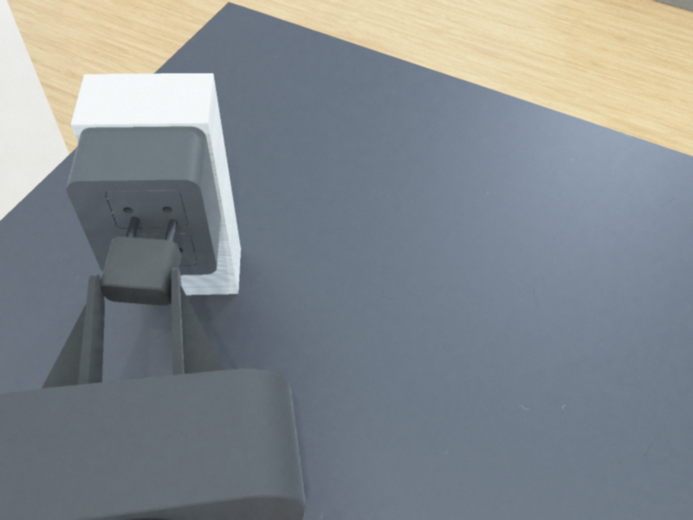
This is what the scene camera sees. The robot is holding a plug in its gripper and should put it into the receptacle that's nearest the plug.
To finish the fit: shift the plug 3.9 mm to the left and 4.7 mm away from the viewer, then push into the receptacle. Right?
Not yet. That move goes the wrong way. Tilt the plug's tail end 4 degrees to the right and 8 degrees toward the viewer, pivoting on its tip. Move the plug 3.9 mm to the left and 4.7 mm toward the viewer. Then slide it straight in.
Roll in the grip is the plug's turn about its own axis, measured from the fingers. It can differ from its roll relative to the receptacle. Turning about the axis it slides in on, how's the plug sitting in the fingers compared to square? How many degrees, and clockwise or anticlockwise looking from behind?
5 degrees anticlockwise
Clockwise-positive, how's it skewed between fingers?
-5°
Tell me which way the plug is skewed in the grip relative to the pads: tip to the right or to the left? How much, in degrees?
right, 13 degrees
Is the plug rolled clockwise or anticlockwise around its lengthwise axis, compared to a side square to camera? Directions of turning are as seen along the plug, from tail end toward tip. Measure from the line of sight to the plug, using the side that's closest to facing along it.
anticlockwise
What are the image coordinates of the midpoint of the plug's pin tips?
[154, 219]
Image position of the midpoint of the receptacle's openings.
[147, 210]
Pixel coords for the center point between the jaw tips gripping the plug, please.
[137, 276]
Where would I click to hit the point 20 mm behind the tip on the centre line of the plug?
[145, 254]
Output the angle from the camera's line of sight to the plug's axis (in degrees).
59 degrees
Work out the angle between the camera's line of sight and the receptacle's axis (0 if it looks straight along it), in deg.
51 degrees
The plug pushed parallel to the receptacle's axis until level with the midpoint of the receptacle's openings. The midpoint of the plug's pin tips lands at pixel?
[154, 217]
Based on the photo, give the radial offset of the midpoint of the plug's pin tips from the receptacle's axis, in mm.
6.1 mm
